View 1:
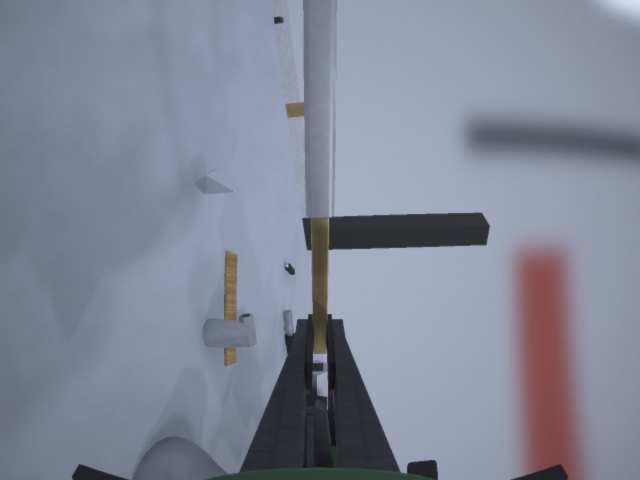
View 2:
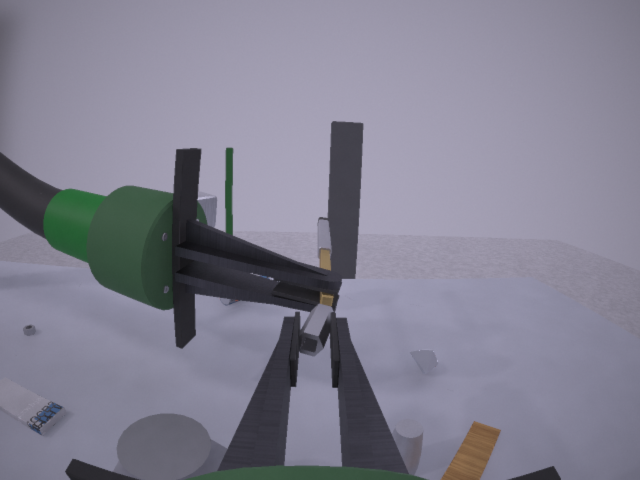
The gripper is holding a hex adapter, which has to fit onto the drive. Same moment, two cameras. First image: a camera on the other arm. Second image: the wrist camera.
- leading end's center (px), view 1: (316, 367)
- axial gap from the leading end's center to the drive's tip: 11.4 mm
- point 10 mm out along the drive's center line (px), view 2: (327, 310)
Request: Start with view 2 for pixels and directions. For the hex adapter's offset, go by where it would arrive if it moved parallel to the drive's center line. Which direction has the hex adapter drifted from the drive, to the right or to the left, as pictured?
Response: It has drifted to the left.
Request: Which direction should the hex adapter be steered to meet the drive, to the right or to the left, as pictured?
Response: It should be steered to the right.
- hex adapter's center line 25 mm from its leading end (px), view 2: (310, 340)
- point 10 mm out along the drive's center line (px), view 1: (320, 362)
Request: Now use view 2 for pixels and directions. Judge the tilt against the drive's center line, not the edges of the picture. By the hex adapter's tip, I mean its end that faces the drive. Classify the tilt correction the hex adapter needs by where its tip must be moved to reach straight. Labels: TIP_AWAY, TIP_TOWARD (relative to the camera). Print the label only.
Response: TIP_TOWARD
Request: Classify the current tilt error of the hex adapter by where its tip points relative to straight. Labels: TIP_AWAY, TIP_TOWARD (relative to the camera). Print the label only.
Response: TIP_AWAY
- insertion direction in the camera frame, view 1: [0.00, -0.86, -0.51]
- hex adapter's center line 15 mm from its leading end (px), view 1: (317, 388)
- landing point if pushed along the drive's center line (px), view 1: (316, 352)
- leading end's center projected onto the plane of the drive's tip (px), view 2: (323, 303)
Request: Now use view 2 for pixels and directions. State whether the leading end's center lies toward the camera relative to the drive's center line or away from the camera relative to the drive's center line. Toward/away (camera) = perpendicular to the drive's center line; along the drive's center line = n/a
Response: away
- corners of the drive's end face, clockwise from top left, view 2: (322, 296), (332, 297), (330, 306), (321, 305)
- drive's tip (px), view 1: (320, 350)
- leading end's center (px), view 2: (323, 314)
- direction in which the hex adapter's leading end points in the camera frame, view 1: [0.00, -0.96, -0.29]
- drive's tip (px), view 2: (326, 301)
